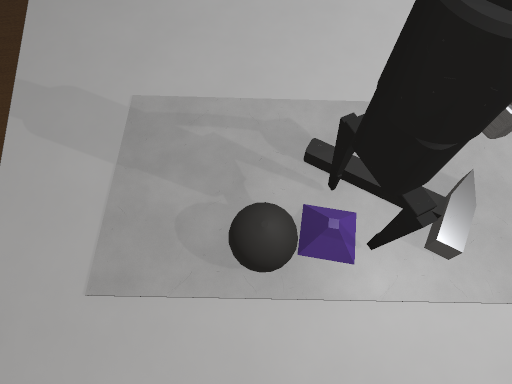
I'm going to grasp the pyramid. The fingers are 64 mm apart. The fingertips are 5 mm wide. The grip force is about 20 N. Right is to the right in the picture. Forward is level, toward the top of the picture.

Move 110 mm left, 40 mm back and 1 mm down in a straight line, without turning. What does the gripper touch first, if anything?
The pyramid
